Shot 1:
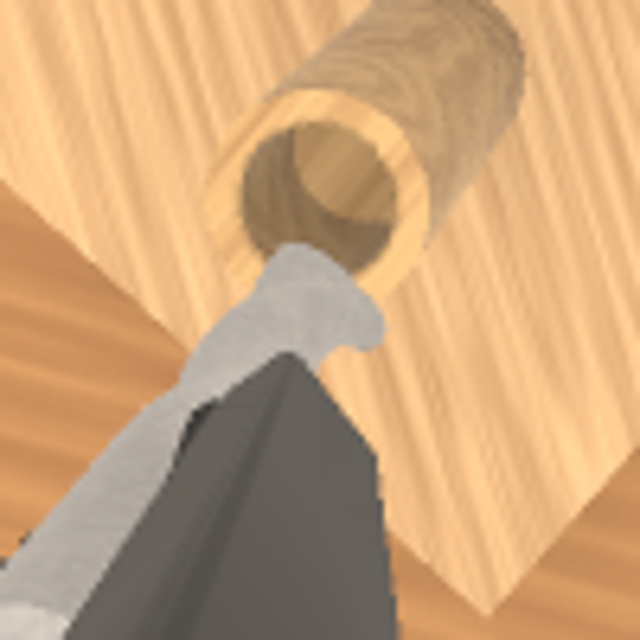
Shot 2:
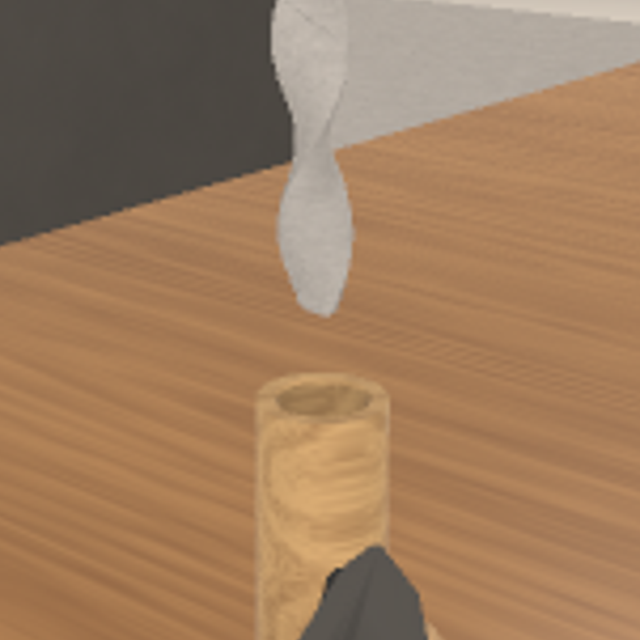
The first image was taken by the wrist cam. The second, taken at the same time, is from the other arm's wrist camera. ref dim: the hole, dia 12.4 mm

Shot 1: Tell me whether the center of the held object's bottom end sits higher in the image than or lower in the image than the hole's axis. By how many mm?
4.4 mm lower

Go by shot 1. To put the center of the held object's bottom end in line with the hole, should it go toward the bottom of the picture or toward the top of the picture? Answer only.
Up
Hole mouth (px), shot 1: (316, 203)
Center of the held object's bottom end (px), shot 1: (328, 296)
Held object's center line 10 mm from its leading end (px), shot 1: (306, 327)
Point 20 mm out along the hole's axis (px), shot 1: (264, 261)
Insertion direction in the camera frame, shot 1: [0.20, 0.00, 0.98]
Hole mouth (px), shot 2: (322, 397)
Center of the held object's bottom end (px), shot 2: (316, 303)
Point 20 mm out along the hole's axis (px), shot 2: (323, 253)
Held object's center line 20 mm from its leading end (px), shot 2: (313, 158)
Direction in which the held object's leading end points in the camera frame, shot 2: [0.02, 0.96, 0.26]
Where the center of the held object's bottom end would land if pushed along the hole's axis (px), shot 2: (316, 382)
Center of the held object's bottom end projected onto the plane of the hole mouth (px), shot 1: (355, 262)

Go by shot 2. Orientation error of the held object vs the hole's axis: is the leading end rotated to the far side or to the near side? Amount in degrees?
0°
